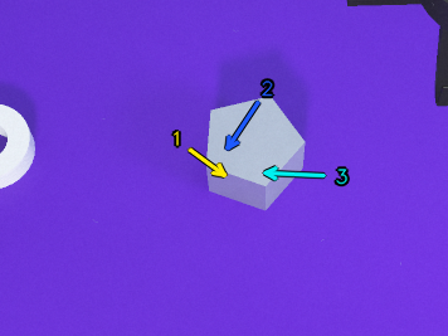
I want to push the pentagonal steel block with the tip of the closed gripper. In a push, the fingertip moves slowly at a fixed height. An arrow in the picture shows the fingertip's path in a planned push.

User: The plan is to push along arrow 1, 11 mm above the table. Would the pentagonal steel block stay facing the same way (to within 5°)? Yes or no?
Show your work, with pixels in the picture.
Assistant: The push goes from [190, 149] to [224, 174].
In the picture, it goes mostly right.
The center of mass is at [251, 153]. Projected to the push's height, it's at [252, 159].
The push's line passes below the center of mass.
Pushing right, below the center of mass, turns it counterclockwise.
Answer: No
